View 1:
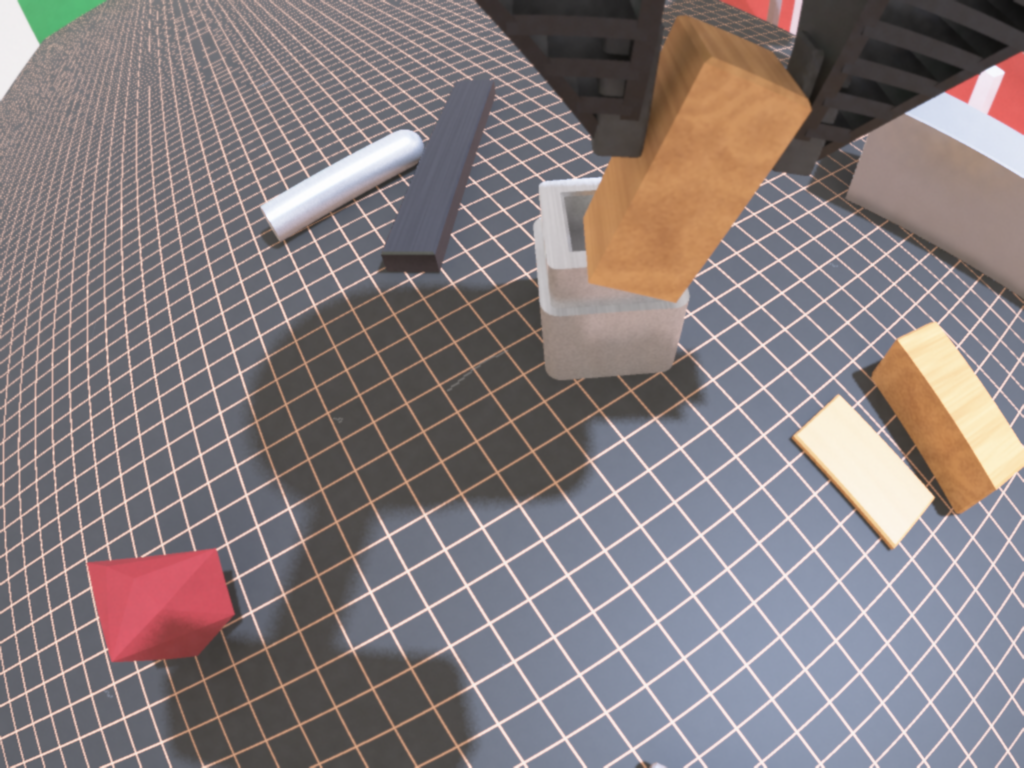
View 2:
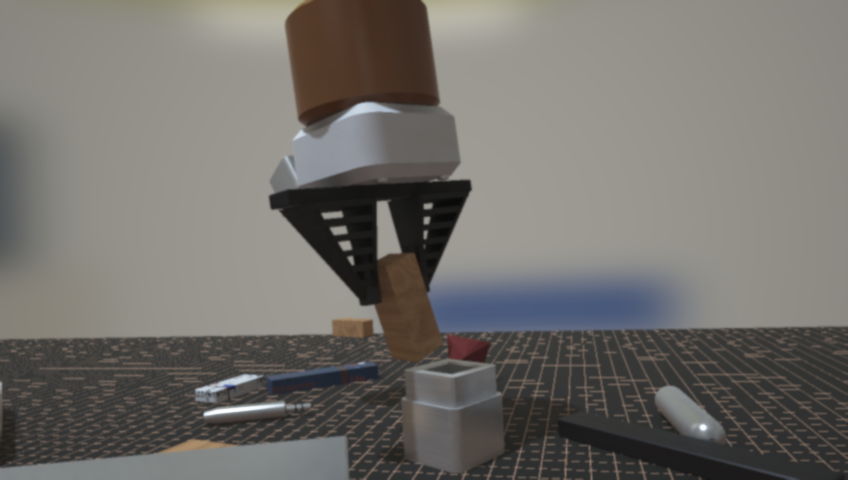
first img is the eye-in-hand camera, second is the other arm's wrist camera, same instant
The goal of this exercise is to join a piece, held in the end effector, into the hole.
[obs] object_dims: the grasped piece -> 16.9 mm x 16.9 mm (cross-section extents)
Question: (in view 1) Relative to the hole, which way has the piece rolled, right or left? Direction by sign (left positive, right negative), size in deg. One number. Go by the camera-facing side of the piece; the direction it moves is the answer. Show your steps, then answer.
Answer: Across its leading end, its midline runs from [588, 252] to [663, 270]
Matched to the hole, that would run from [588, 254] to [662, 269]
So it's rolled about 4° left
Answer: 4
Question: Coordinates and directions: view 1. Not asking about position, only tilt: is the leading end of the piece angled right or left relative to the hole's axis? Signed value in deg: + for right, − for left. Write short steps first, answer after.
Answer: Leading end at [627, 261]
30 mm back along its center line: [701, 133]
If it were straight, that would be at [637, 122]
The difference has a component of 65.3 px right
At about 6.64 px/mm, that's 65.3 / 6.64 = 9.8 mm
Its top leans asin(9.8 / 30) = 19° that way, so its leading end points left
Answer: -19
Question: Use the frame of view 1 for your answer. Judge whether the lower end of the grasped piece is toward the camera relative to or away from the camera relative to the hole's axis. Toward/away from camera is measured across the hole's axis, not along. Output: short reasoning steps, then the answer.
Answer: View 1: leading end at [627, 261], hole at [609, 217]
View 2: leading end at [418, 352], hole at [450, 367]
Let g be the gap along the axis, d the offset away from view 1's camera, and s the offset to the right in view 1
s ≈ 4.0 mm
In view 1 it looks -8.1 mm out along the axis: 0.76 g + 0.65 d - 0.01 s = -8.1
In view 2 it looks 7.2 mm out along the axis: 0.98 g - 0.16 d - 0.12 s = 7.2
Solving: g = 4.9 mm, d = -18.1 mm
Answer: Toward
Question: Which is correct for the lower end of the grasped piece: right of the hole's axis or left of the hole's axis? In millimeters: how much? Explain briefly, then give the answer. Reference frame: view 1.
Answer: Leading end at [627, 261], hole at [609, 217]
Gap along the axis ≈ 4.9 mm
Pushed straight in, it lands at [625, 279]
Its miss has a component of 19.7 px right
Scale that way ≈ 4.94 px/mm
Offset = 19.7 / 4.94 = 4.0 mm
Answer: Right, 4.0 mm
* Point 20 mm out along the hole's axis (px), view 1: [612, 139]
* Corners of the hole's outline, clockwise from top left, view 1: [563, 194], [642, 189], [659, 243], [572, 249]
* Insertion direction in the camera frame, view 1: [0.09, 0.53, 0.84]
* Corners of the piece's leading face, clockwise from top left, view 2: [395, 358], [418, 343], [441, 345], [417, 362]
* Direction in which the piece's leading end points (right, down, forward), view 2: [0.29, 0.93, 0.21]
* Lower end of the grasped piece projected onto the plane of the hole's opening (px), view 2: [418, 363]
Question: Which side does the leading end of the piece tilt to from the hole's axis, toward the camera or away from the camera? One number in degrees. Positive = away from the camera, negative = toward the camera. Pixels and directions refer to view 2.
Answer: 13
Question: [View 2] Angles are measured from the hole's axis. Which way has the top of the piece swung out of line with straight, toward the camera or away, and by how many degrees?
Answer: Toward the camera, 13°
